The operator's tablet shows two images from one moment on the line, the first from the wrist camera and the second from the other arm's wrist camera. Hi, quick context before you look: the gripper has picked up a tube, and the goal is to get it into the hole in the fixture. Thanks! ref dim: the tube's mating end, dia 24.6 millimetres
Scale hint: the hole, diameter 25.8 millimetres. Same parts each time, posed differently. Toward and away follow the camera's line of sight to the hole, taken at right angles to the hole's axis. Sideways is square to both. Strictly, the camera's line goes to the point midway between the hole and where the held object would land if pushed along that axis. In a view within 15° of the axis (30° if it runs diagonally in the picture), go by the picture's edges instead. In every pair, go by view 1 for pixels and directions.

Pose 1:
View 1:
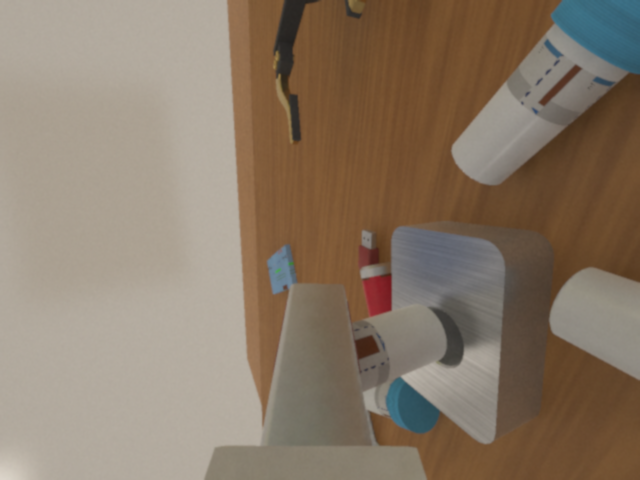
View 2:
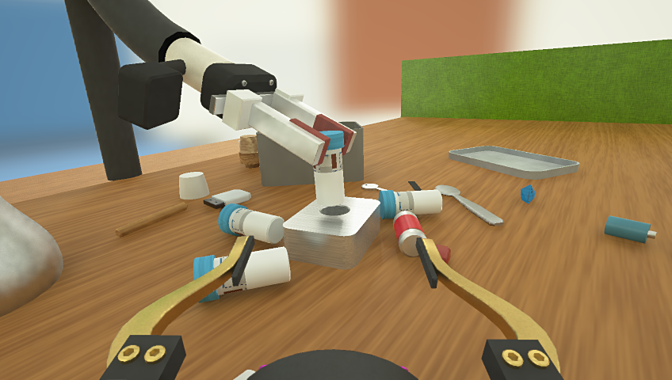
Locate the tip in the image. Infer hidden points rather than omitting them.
[425, 331]
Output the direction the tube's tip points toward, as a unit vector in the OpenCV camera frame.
[0.89, -0.13, 0.43]
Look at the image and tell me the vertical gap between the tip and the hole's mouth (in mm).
9 mm

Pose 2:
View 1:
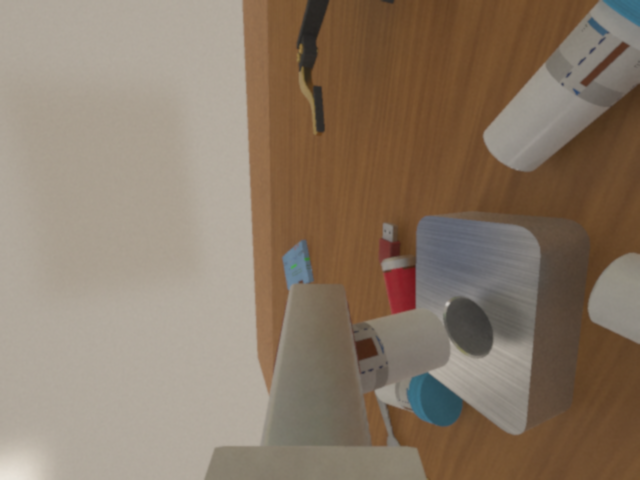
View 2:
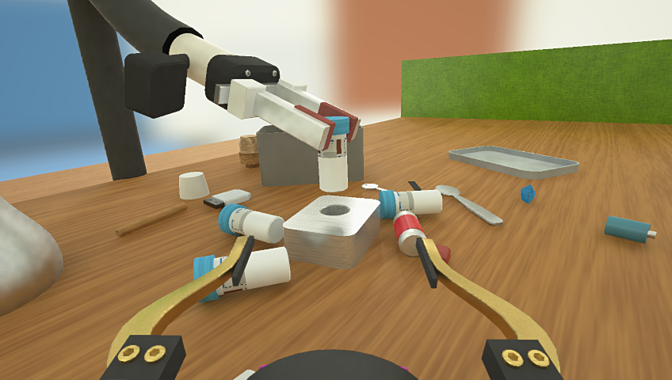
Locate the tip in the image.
[430, 336]
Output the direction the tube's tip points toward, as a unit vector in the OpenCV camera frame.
[0.92, -0.11, 0.37]
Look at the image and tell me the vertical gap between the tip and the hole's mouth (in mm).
20 mm
